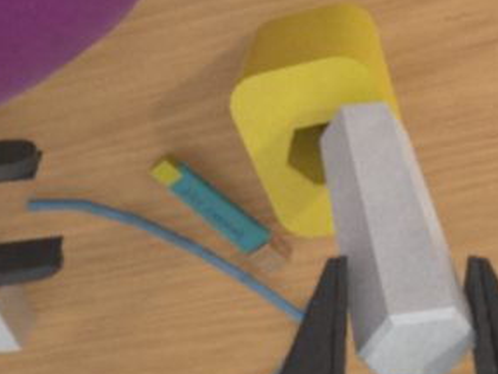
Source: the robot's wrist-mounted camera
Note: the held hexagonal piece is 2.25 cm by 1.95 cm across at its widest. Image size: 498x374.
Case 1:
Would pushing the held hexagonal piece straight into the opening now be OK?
Not yet. Tilt the held hexagonal piece's rear end 9 degrees to the left, pivoting on its tip. Twist it 15 degrees anticlockwise, as seen from its rear end. Move the held hexagonal piece 0.99 cm to the left and 1.44 cm away from the viewer. Then slide it straight in.
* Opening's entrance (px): (324, 155)
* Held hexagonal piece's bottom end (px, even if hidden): (362, 133)
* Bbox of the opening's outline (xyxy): [286, 122, 363, 185]
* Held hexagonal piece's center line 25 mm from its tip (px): (379, 196)
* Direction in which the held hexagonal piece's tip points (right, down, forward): [-0.16, -0.58, 0.80]
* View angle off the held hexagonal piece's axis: 36 degrees
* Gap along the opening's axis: 0.96 cm
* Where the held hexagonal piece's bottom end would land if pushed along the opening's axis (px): (363, 113)
